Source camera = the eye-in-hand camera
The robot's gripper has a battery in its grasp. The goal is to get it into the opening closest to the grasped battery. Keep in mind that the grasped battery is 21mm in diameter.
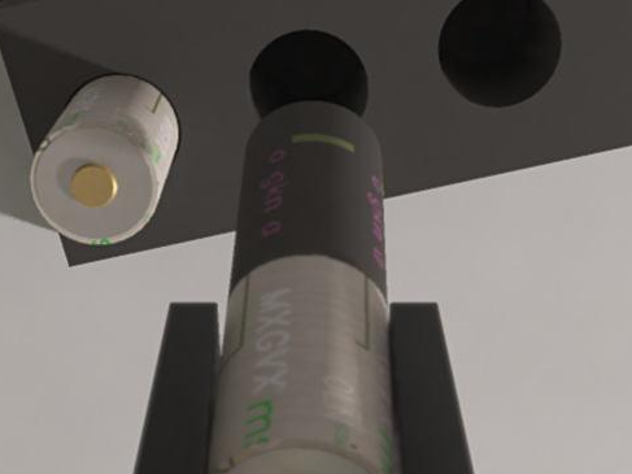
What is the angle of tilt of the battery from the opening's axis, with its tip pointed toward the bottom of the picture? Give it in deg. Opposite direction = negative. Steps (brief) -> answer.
Tip at x=313, y=159
50 mm back along its center line: x=304, y=383
If it were straight, that would be at x=315, y=283
The difference has a component of 106.5 px toward the bottom of the picture
At about 7.65 px/mm, that's 106.5 / 7.65 = 13.9 mm
Its tail end leans asin(13.9 / 50) = 16° that way, so its tip points toward the top of the picture
Answer: -16
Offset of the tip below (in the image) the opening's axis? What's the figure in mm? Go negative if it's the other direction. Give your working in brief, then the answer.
Tip at x=313, y=159, opening at x=307, y=90
Gap along the axis ≈ 39.7 mm
Pushed straight in, it lands at x=311, y=96
Its miss has a component of 6.1 px toward the bottom of the picture
Scale that way ≈ 5.38 px/mm
Offset = 6.1 / 5.38 = 1.1 mm
Answer: 1.1
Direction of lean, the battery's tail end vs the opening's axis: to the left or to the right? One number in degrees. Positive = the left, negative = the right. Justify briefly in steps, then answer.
Tip at x=313, y=159
50 mm back along its center line: x=304, y=383
If it were straight, that would be at x=315, y=283
The difference has a component of 10.7 px to the left
At about 8.4 px/mm, that's 10.7 / 8.4 = 1.3 mm
Its tail end leans asin(1.3 / 50) = 1° that way, so its tip points to the right
Answer: 1
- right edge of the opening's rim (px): x=368, y=90
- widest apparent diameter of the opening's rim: 122 px
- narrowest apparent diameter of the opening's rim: 119 px
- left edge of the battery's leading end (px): x=244, y=158
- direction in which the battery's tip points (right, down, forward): [0.03, -0.61, 0.79]
